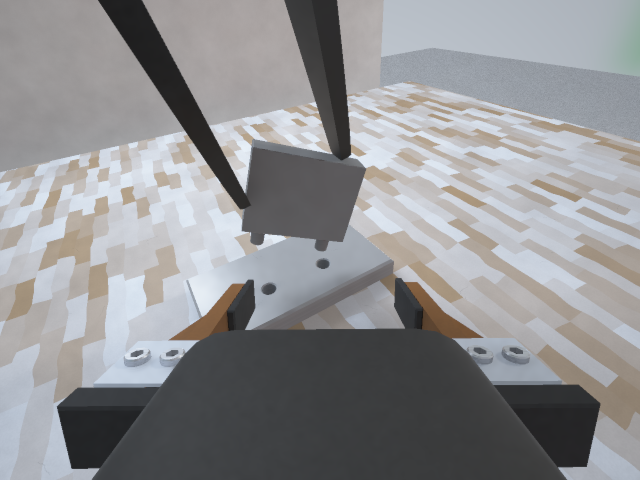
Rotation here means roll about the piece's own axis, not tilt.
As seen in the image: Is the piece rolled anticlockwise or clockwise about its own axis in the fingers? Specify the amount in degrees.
13° clockwise

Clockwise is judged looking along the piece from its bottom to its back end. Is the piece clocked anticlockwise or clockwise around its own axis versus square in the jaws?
anticlockwise

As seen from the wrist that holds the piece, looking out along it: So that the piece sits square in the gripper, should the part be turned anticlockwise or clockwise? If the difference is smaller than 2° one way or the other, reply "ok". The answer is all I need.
anticlockwise
